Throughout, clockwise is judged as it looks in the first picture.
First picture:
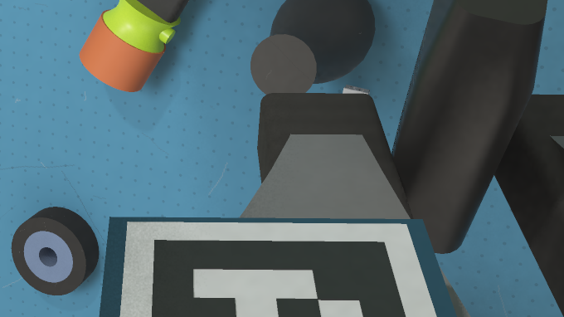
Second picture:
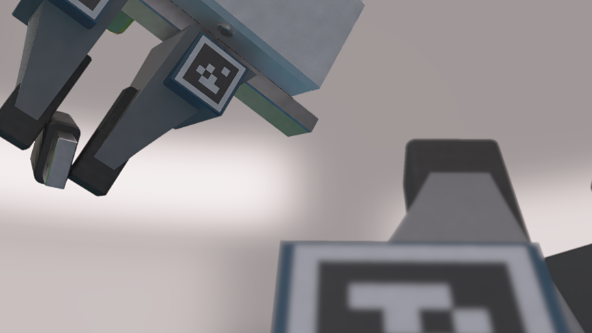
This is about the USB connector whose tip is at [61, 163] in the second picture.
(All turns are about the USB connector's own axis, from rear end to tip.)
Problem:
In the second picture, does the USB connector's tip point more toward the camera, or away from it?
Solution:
Toward

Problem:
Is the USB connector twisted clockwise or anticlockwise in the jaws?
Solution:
Clockwise

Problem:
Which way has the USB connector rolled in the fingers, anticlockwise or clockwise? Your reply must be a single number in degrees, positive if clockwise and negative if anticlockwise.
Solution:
20
